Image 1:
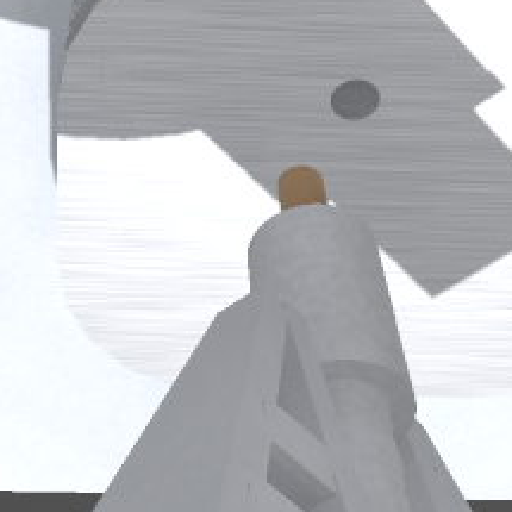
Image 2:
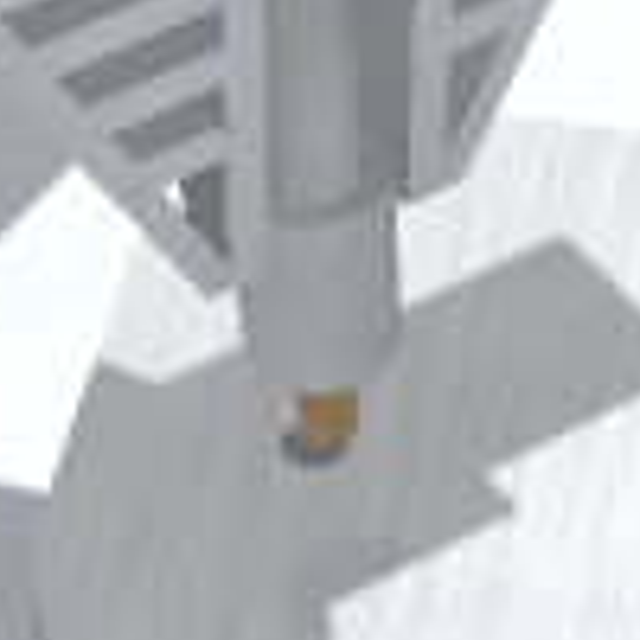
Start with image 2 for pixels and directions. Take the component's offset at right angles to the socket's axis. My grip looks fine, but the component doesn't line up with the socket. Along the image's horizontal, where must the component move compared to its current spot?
To the left of it.

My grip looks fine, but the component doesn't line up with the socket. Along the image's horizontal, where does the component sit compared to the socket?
To the right of it.

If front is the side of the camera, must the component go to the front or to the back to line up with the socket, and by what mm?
To the back, 6.6 mm.

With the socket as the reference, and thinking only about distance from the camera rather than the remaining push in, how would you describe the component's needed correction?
Further from the camera

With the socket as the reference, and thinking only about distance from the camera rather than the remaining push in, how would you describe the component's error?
Closer to the camera than the target
